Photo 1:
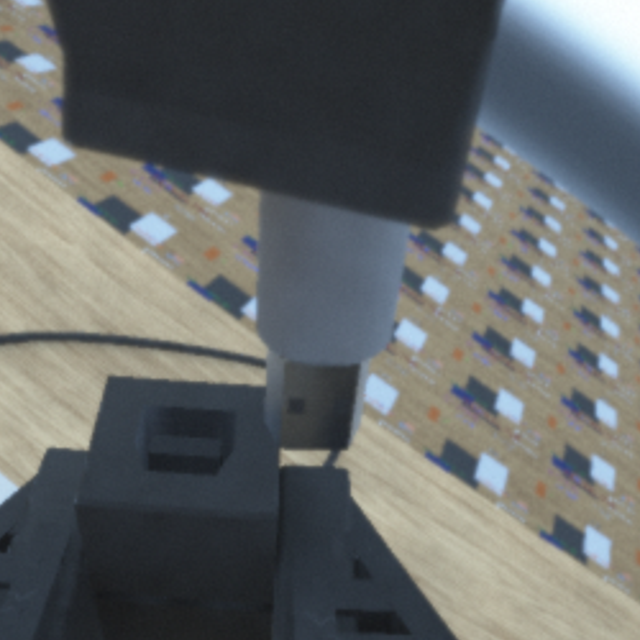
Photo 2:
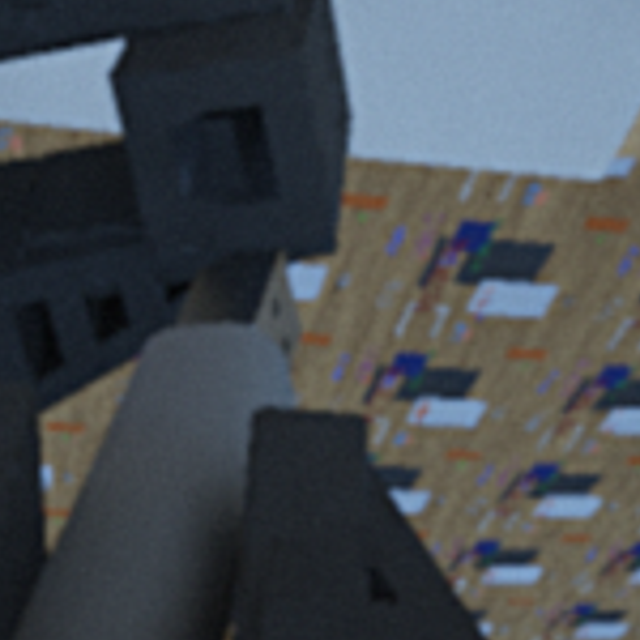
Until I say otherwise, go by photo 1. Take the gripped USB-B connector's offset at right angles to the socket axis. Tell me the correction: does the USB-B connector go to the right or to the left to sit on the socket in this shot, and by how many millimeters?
To the left, 10.9 millimeters

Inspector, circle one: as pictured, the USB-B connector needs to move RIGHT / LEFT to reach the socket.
Left

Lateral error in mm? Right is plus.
10.9 mm

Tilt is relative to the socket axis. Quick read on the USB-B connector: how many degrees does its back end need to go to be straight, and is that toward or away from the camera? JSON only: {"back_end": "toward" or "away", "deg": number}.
{"back_end": "away", "deg": 5}

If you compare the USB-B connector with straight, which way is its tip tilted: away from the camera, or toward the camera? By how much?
Away from the camera, 5 degrees

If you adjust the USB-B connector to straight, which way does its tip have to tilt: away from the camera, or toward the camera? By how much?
Toward the camera, 5 degrees
